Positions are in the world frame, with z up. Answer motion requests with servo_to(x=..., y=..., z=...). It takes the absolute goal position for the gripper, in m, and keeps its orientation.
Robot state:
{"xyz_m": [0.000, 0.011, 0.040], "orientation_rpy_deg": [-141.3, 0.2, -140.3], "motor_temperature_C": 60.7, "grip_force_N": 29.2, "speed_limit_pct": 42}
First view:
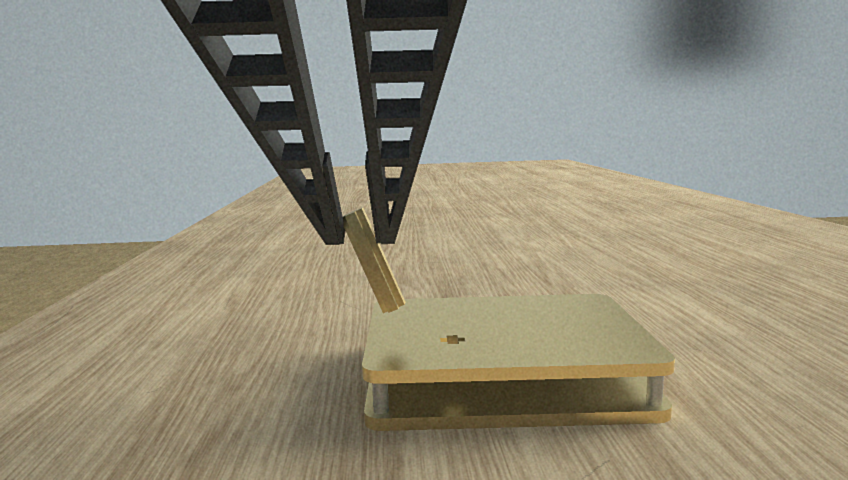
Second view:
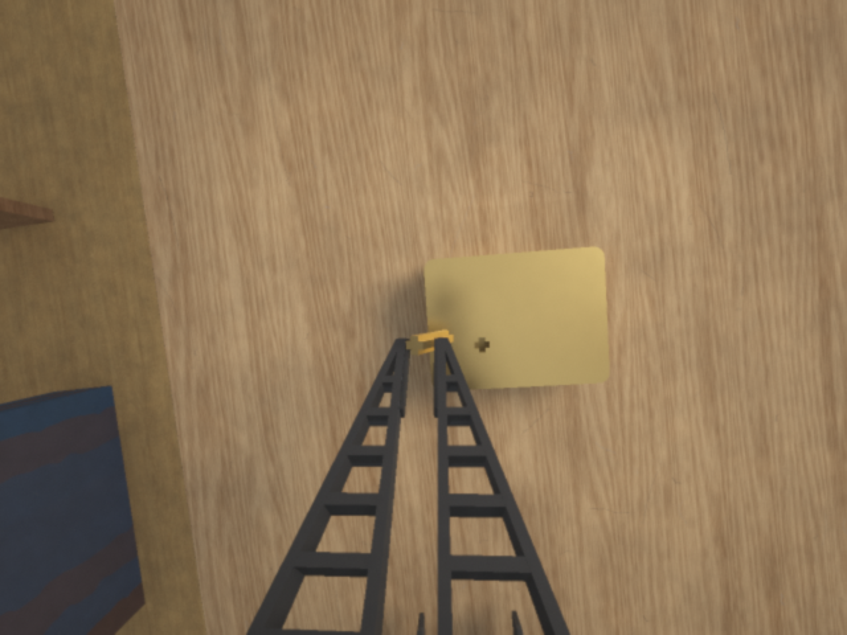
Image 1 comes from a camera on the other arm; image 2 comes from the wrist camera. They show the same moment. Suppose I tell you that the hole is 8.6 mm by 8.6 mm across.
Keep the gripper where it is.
servo_to(x=0.000, y=0.011, z=0.040)
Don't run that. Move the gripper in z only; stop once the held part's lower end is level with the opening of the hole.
servo_to(x=0.000, y=0.011, z=0.030)
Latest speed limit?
42%
